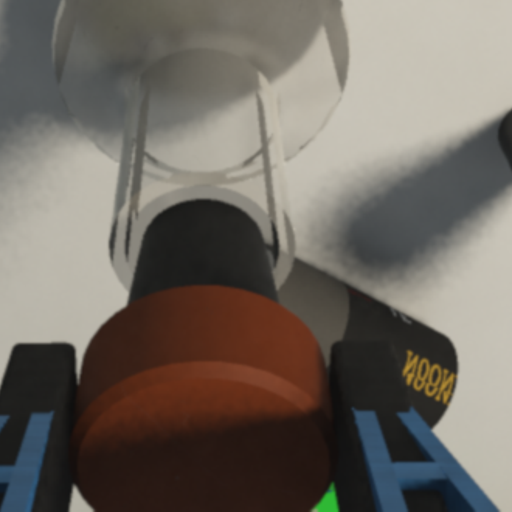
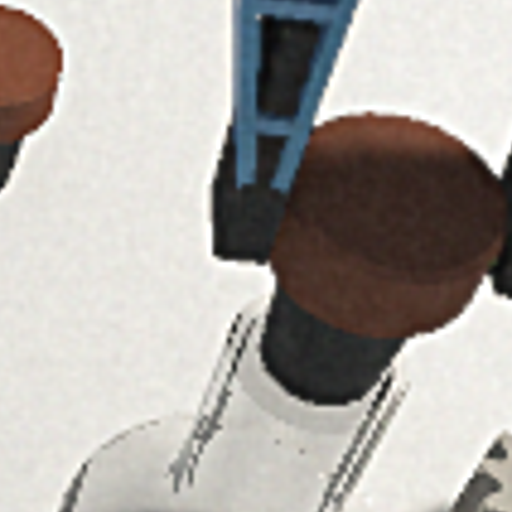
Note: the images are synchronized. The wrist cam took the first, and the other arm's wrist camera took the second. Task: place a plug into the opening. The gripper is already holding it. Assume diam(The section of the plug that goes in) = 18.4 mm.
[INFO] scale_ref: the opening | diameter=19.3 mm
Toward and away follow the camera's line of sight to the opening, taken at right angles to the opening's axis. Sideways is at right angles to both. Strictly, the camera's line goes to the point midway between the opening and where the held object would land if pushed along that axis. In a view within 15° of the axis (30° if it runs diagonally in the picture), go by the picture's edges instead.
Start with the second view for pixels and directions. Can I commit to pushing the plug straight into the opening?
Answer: Yes. It's lined up and straight, so guide it straight in.
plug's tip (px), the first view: [203, 249]
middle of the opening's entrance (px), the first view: [202, 249]
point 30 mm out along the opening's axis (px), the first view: [202, 445]
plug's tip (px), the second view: [319, 356]
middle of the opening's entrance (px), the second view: [318, 358]
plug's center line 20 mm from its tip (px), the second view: [365, 259]
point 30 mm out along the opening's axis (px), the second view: [390, 206]
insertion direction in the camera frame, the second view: [-0.05, 0.57, 0.82]
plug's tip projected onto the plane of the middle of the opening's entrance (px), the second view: [319, 357]
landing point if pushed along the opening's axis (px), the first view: [203, 248]
